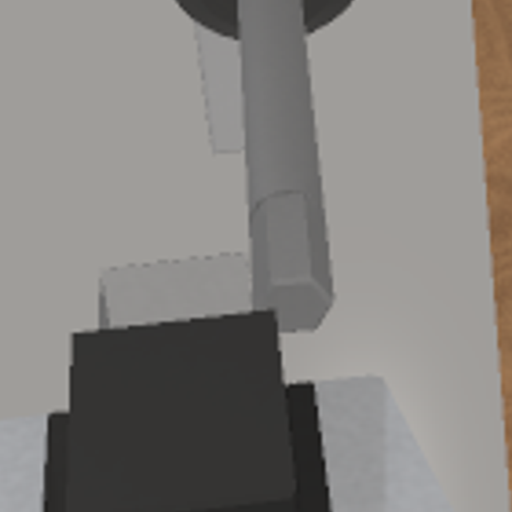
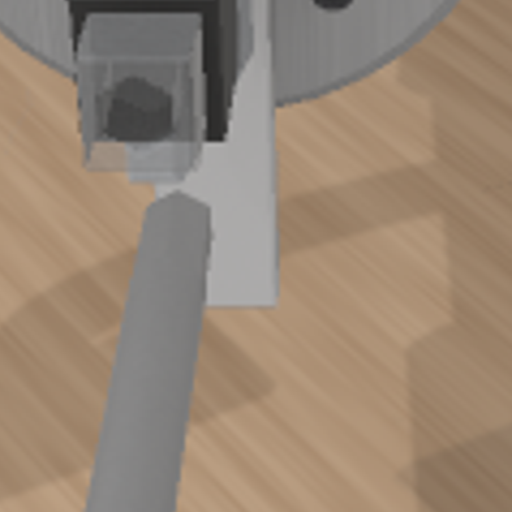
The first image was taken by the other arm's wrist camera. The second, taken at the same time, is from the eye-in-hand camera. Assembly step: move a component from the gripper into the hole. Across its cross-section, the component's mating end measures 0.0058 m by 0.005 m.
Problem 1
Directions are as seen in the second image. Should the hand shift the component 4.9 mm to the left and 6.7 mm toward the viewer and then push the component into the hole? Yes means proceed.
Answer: Yes. It's already straight, so go ahead.
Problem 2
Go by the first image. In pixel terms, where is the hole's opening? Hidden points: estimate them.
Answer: (181, 307)
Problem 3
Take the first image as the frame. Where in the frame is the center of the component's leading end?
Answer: (294, 308)
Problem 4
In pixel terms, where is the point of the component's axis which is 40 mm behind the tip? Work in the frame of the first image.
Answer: (270, 17)
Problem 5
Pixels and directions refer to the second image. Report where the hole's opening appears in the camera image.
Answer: (136, 117)
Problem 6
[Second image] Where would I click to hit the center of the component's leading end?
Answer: (179, 219)
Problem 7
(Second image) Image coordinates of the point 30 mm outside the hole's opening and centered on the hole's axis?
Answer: (84, 330)
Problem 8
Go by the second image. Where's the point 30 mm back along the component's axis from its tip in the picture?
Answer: (139, 458)
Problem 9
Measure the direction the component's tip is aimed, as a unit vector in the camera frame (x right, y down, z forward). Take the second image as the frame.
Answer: [0.07, -0.64, 0.77]
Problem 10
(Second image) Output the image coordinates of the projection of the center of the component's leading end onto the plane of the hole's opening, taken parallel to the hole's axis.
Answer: (182, 206)
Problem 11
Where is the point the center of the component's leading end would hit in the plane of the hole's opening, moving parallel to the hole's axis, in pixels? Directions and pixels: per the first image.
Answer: (296, 328)
